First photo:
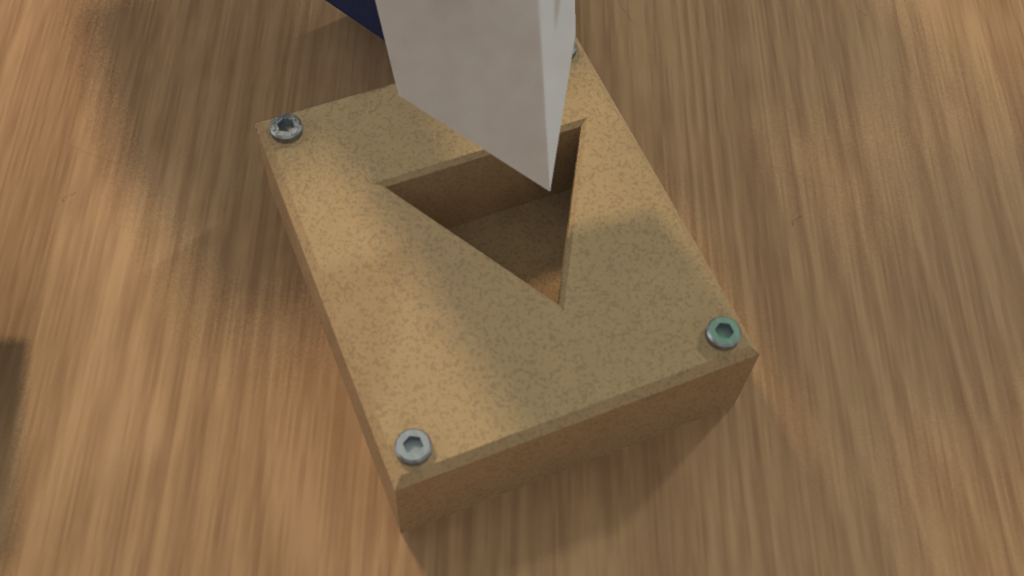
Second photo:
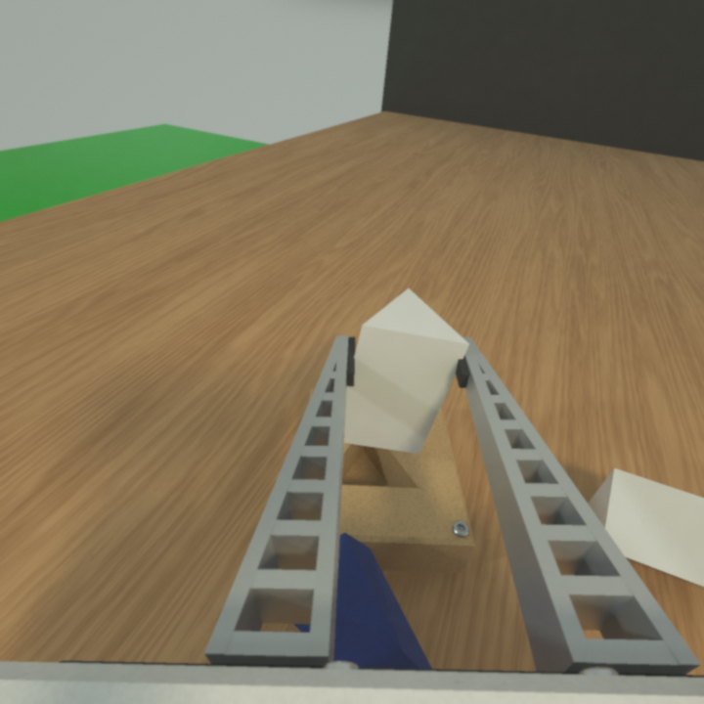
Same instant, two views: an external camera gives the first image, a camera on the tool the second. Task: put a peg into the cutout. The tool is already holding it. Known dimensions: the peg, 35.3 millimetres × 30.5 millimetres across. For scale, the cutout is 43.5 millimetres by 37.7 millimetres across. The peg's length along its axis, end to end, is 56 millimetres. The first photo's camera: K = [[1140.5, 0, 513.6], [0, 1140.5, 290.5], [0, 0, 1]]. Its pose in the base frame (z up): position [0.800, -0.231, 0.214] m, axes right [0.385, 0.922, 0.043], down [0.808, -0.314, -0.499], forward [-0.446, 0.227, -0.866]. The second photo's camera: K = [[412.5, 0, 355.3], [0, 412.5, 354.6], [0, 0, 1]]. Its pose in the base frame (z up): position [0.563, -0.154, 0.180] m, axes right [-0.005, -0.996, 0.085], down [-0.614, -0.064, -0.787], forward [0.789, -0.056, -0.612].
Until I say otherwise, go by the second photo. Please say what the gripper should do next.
Tilt the peg's upper end 6° to the left, pivoting on its bottom. Shift the peg 3.3 mm away from the viewer. Then push it straight in.
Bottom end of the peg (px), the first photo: (507, 104)
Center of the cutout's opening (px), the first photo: (508, 200)
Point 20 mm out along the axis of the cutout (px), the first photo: (512, 139)
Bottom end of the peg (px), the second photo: (376, 428)
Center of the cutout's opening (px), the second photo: (369, 461)
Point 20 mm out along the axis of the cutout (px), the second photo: (374, 432)
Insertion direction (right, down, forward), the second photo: [-0.09, 0.79, 0.61]
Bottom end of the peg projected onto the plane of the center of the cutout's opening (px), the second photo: (369, 466)
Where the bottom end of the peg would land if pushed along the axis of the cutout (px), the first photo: (502, 187)
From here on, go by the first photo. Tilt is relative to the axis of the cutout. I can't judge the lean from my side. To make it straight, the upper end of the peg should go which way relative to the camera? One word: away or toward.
away
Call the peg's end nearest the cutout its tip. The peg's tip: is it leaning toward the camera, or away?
away
